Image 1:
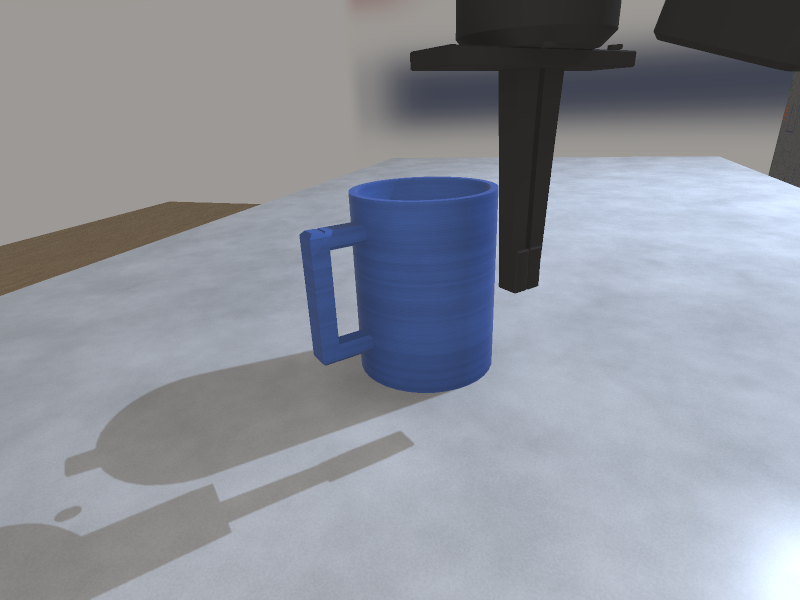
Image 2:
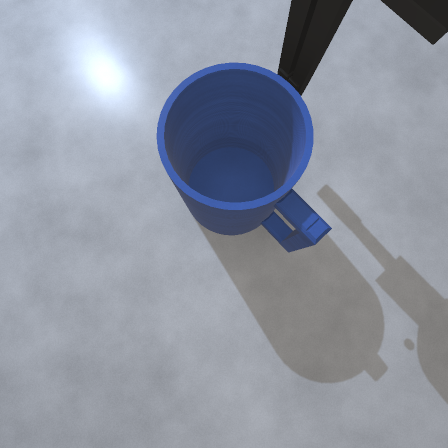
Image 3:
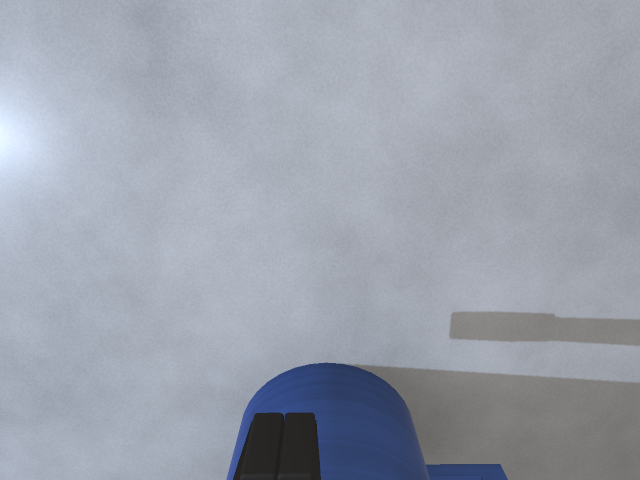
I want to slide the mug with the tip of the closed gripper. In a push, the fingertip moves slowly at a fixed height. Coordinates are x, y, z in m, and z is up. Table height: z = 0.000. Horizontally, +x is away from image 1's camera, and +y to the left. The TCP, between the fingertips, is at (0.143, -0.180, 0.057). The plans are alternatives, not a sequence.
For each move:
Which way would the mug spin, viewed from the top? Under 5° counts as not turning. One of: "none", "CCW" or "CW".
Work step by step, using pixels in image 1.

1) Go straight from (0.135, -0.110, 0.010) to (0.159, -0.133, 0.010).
Center of mass: (415, 291)
Path: (366, 391) to (414, 364)
Looking along the push, its line passes 0.014 m right of the center of mass.
Pushing on the right turns it counterclockwise.
Answer: CCW

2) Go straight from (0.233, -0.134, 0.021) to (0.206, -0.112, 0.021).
Center of mass: (415, 291)
Path: (413, 292) to (377, 310)
Looking along the push, its line passes 0.033 m right of the center of mass.
Pushing on the right turns it counterclockwise.
Answer: CCW

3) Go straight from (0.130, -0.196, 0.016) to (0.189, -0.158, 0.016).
Center of mass: (415, 291)
Path: (555, 381) to (456, 327)
Looking along the push, its line passes 0.024 m right of the center of mass.
Pushing on the right turns it counterclockwise.
Answer: CCW

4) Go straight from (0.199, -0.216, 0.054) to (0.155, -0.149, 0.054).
Center of mass: (415, 291)
Path: (561, 254) to (446, 286)
Looking along the push, its line passes 0.030 m left of the center of mass.
Pushing on the left turns it clockwise.
Answer: CW

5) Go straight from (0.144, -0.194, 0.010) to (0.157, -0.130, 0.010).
Center of mass: (415, 291)
Path: (541, 375) to (409, 366)
Looking along the push, its line passes 0.025 m left of the center of mass.
Pushing on the left turns it clockwise.
Answer: CW

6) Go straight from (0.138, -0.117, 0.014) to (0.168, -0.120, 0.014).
Center of mass: (415, 291)
Path: (381, 381) to (390, 350)
Looking along the push, its line passes 0.012 m left of the center of mass.
Pushing on the left turns it clockwise.
Answer: CW
